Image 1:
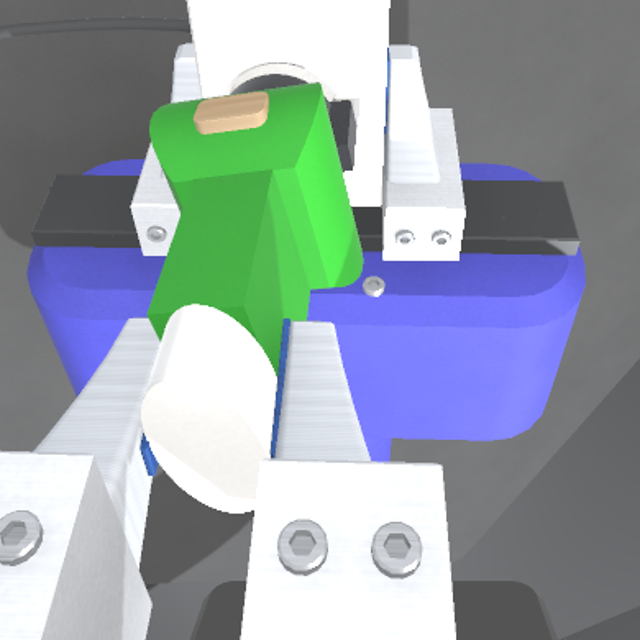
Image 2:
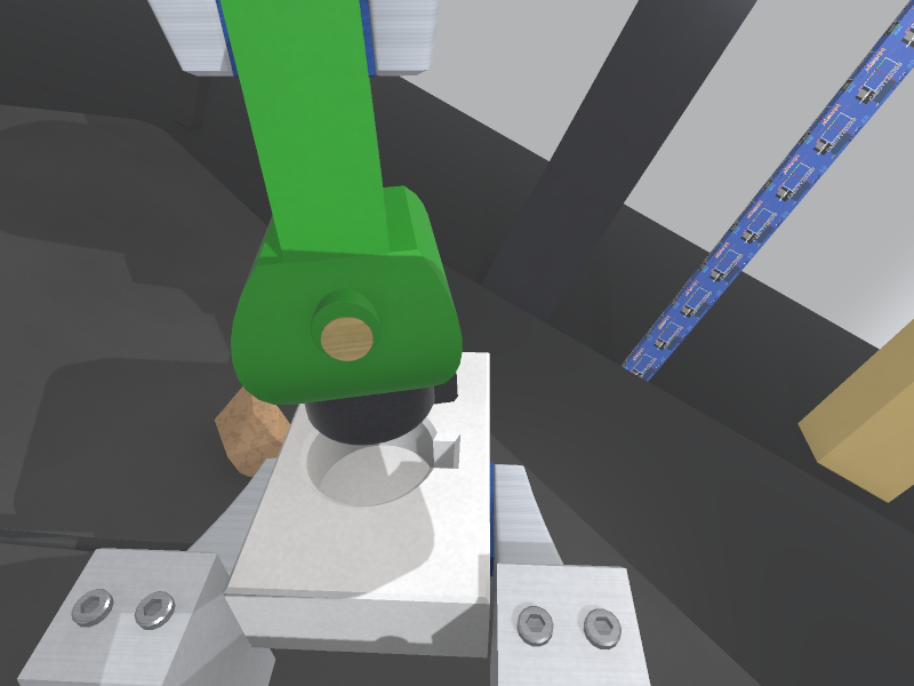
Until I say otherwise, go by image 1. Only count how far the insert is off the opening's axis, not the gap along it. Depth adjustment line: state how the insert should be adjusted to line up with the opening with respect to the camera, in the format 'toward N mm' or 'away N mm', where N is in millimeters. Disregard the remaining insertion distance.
away 3.7 mm
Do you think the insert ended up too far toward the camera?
Yes
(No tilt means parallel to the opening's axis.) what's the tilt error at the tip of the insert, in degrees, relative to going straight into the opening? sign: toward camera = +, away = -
-3°
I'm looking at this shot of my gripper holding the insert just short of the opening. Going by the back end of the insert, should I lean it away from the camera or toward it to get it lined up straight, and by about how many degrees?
Away from the camera, 3°
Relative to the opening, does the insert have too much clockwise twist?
No.
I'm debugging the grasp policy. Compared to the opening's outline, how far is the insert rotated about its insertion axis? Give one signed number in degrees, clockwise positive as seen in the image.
-11°
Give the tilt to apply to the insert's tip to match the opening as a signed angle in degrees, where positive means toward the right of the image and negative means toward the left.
-3°
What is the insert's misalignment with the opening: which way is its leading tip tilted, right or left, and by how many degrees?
Right, 3 degrees
